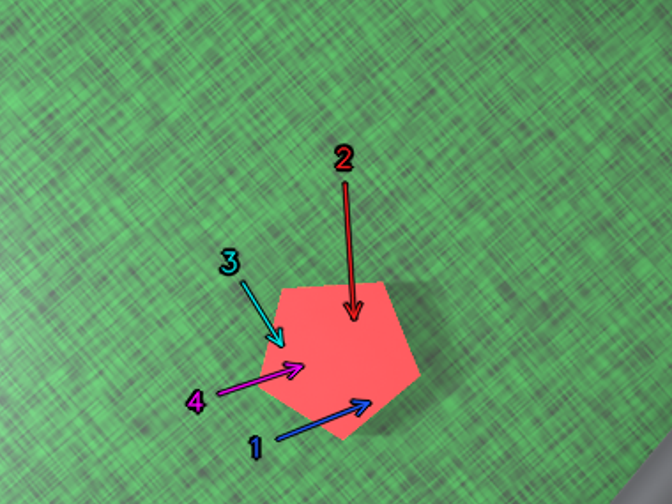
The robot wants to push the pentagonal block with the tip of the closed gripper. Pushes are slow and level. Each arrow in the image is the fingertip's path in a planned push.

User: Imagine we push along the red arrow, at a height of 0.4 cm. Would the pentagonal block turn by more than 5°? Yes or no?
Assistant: Yes

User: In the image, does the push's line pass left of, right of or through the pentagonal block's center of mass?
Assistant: Right of it

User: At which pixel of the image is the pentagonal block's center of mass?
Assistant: [336, 353]

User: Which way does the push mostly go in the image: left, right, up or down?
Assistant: down
